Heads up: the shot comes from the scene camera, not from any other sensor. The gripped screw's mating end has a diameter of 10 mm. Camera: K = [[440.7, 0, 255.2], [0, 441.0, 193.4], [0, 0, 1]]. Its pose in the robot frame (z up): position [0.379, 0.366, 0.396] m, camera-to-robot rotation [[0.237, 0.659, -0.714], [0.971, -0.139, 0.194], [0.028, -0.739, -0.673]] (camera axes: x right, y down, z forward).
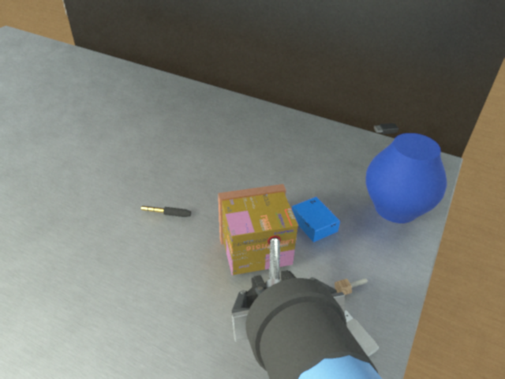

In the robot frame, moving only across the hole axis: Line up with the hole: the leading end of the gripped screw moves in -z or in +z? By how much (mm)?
3.8 mm -z
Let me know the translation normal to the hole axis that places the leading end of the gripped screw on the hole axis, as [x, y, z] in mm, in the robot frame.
[0.0, 0.5, -3.8]
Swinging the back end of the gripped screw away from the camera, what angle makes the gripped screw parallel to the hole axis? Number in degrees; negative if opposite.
5
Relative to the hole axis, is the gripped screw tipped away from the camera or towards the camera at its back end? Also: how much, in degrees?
5° towards
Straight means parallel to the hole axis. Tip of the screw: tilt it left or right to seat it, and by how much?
Left by 16°
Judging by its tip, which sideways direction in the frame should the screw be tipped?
Left
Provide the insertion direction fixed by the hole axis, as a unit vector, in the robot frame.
[-1.00, 0.00, 0.00]
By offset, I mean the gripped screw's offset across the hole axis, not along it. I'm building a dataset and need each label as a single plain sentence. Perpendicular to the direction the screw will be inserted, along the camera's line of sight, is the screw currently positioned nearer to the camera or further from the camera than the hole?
It is positioned nearer to the camera.
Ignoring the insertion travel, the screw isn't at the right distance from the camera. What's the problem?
It's too close to the camera.
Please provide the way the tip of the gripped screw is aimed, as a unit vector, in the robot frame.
[-0.96, 0.28, -0.01]
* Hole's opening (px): (274, 240)
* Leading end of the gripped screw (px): (275, 241)
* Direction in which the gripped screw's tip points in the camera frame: [0.05, -0.67, 0.74]
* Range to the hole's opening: 45.9 cm
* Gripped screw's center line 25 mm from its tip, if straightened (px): (282, 260)
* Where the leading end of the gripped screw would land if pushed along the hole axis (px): (274, 238)
